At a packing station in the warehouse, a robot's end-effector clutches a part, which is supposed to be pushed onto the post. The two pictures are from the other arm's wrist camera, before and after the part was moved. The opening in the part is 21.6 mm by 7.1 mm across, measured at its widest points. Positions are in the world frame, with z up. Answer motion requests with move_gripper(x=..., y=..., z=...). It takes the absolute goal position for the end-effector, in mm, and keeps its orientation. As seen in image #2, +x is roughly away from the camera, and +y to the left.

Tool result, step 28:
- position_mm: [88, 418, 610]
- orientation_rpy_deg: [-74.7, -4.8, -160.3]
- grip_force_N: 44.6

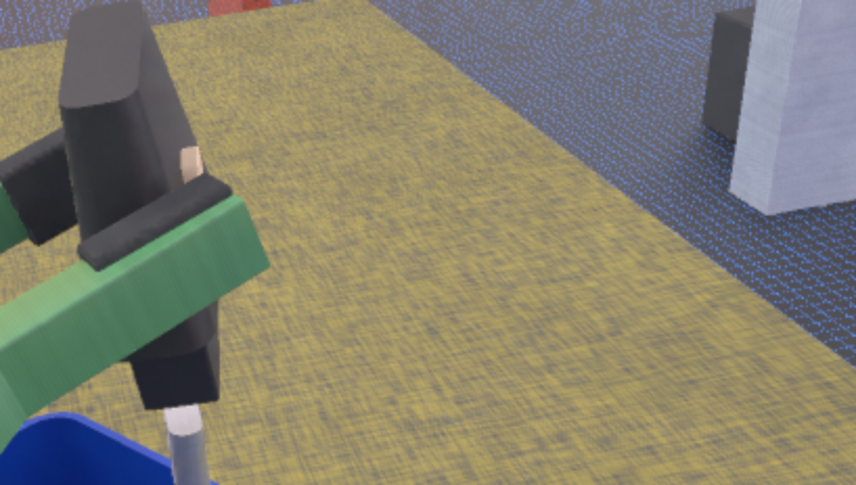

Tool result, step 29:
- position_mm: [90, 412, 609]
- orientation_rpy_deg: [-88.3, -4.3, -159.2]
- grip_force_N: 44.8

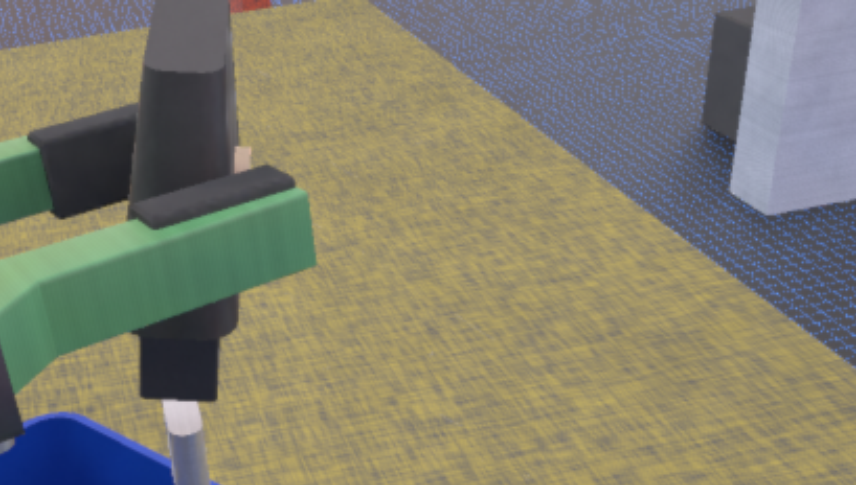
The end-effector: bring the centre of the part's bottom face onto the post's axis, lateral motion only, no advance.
move_gripper(x=93, y=414, z=609)
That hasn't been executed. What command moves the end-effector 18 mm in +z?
move_gripper(x=90, y=412, z=627)
